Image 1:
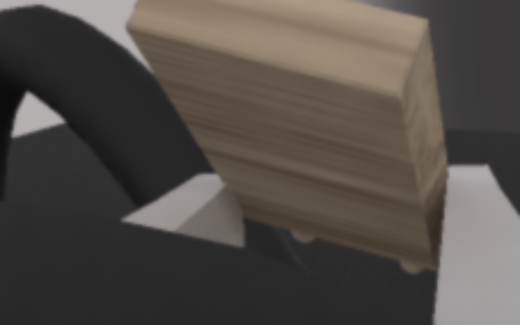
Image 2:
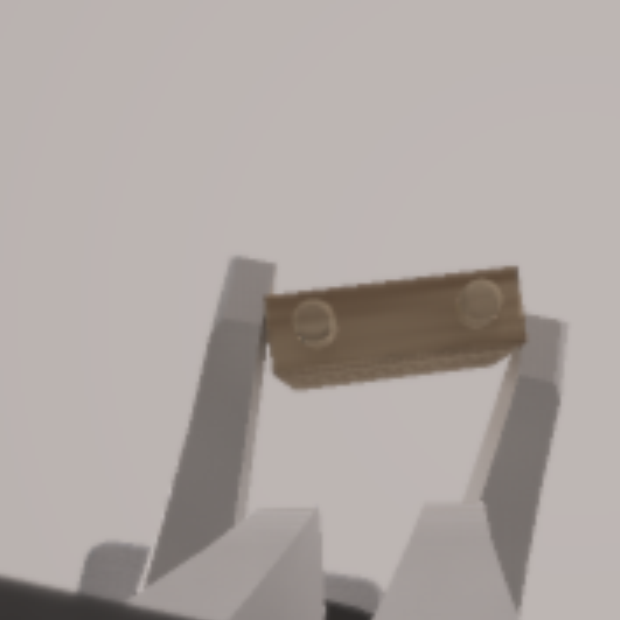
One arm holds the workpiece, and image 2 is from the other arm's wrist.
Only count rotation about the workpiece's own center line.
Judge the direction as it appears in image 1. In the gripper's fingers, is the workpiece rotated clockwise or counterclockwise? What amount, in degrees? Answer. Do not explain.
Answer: Clockwise, 18°

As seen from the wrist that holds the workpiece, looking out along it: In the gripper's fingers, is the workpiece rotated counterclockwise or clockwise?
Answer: Clockwise
